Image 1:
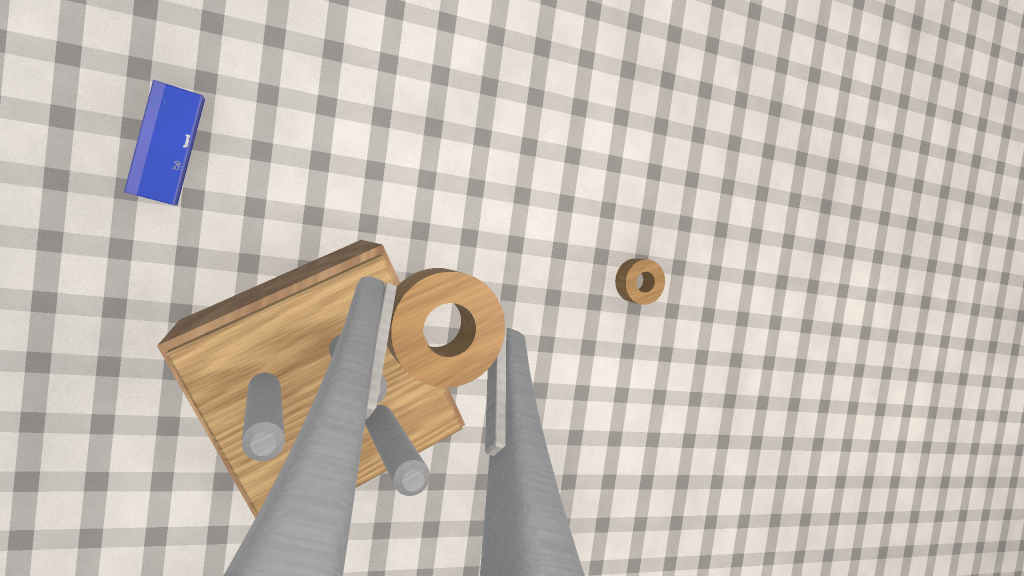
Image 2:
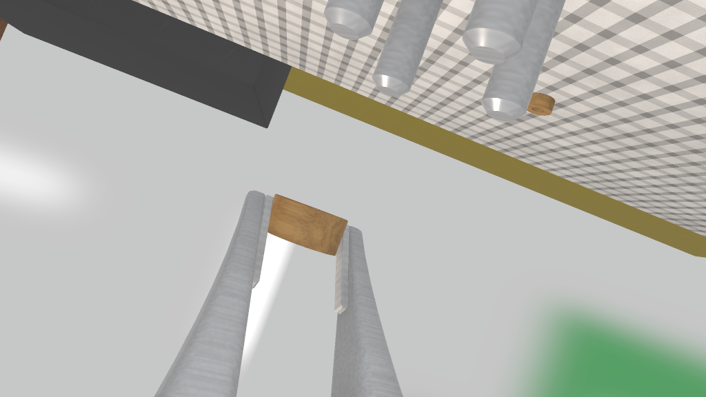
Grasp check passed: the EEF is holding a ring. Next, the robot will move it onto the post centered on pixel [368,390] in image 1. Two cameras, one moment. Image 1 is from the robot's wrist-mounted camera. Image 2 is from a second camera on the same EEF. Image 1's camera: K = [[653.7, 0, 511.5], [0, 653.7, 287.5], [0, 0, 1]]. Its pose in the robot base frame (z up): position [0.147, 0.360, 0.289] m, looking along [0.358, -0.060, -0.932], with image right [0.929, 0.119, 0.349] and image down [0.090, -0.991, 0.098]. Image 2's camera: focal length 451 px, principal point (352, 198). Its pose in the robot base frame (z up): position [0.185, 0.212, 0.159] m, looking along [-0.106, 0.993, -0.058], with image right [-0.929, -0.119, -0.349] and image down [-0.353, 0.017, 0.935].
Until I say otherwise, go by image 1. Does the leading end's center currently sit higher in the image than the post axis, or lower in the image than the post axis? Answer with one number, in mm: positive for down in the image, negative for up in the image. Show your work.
Leading end at (436, 322), post at (368, 390)
Gap along the axis ≈ 32.9 mm
Pushed straight on, it lands at (405, 302)
Its miss has a component of 84.7 px up in the image
Scale that way ≈ 3.89 px/mm
Offset = 84.7 / 3.89 = 21.8 mm
Final answer: -21.8
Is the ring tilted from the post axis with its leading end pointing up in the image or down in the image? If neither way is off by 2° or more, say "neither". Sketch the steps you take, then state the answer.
Leading end at (436, 322)
10 mm back along its center line: (449, 329)
If it were straight, that would be at (449, 329)
The difference has a component of 0.0 px up in the image
At about 5.12 px/mm, that's 0.0 / 5.12 = 0.0 mm
Its rear end leans asin(0.0 / 10) = 0° that way
Final answer: neither
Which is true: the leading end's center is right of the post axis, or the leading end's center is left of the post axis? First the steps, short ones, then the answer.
Leading end at (436, 322), post at (368, 390)
Gap along the axis ≈ 32.9 mm
Pushed straight on, it lands at (405, 302)
Its miss has a component of 38.2 px right
Scale that way ≈ 3.97 px/mm
Offset = 38.2 / 3.97 = 9.6 mm
Final answer: right
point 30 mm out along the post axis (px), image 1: (389, 425)
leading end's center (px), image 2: (312, 207)
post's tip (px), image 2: (388, 91)
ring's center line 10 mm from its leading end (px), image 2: (299, 239)
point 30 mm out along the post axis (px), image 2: (345, 205)
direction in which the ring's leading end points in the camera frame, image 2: [0.35, -0.94, 0.06]
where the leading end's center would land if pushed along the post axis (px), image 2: (351, 102)
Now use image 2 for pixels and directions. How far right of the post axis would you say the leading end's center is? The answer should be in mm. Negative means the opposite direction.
-8.1
